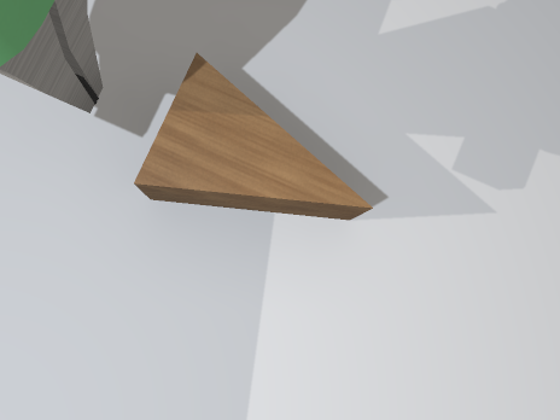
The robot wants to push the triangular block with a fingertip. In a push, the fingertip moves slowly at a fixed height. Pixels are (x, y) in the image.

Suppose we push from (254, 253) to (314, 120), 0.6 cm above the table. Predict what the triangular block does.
It slides, and turns counterclockwise by about 55° (seen from above).
